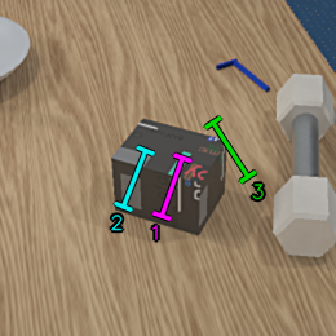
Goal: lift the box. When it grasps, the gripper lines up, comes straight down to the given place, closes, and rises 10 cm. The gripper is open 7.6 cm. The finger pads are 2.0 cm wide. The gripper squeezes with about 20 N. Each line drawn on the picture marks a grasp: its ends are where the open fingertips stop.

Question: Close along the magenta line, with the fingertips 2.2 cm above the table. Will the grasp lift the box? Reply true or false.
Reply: true
